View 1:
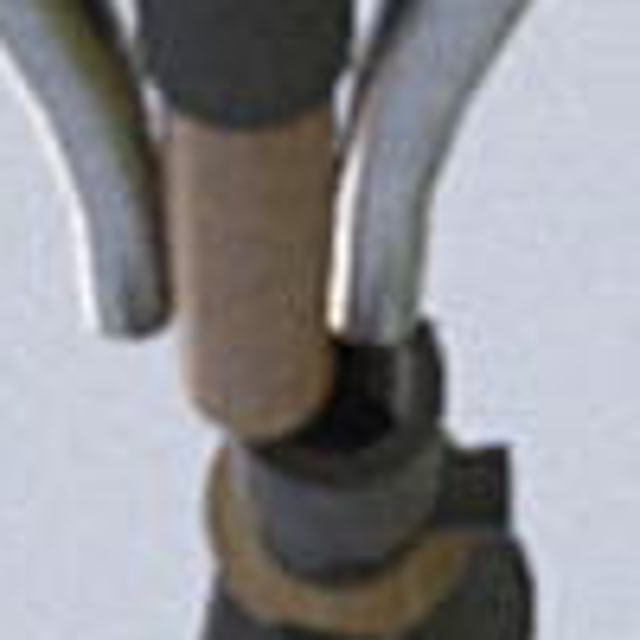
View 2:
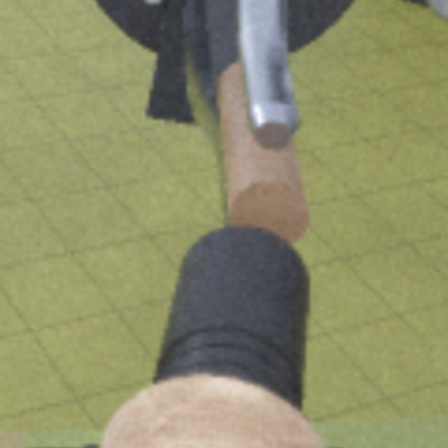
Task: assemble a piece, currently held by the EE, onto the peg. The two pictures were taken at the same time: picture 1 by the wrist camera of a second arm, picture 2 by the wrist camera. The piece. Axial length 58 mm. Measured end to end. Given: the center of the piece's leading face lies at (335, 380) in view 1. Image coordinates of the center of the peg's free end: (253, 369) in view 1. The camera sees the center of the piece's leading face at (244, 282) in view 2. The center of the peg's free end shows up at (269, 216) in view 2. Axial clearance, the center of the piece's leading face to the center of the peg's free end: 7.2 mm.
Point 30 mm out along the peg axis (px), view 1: (257, 532)
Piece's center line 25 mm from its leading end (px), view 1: (338, 473)
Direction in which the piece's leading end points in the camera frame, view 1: [-0.03, -0.26, -0.97]
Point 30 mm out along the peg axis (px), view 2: (289, 356)
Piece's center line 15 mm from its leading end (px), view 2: (233, 353)
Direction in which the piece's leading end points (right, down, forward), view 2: [0.19, -0.34, 0.92]
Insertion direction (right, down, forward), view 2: [0.07, -0.34, 0.94]
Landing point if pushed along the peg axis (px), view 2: (241, 252)
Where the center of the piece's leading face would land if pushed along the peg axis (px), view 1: (337, 336)
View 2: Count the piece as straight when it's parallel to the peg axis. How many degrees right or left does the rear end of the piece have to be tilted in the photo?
7° right.
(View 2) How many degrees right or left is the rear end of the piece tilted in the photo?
7° left.
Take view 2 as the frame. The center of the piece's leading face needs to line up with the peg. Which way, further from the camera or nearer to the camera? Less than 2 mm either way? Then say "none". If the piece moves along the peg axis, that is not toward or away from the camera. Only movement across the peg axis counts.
Nearer
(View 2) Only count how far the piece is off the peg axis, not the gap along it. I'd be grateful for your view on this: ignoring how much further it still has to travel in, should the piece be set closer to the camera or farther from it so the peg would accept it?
closer
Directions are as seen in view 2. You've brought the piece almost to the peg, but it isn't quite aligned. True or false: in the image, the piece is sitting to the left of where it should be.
True
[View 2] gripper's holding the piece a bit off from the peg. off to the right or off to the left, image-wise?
to the left
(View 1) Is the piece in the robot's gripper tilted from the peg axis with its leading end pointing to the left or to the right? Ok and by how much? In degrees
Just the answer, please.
1° left
